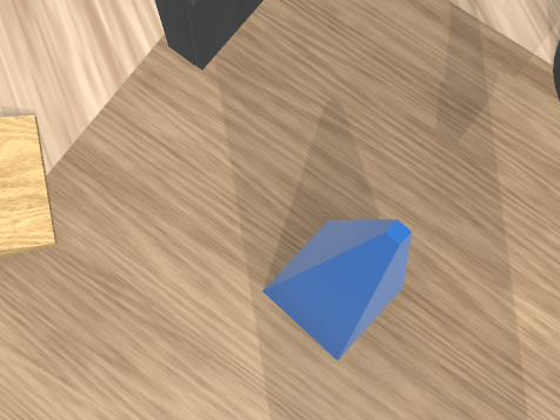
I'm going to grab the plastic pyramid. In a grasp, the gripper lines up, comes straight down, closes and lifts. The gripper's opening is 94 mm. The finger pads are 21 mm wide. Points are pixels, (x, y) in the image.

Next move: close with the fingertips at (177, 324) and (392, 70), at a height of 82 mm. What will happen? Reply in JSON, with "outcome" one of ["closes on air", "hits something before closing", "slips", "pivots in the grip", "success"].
{"outcome": "closes on air"}
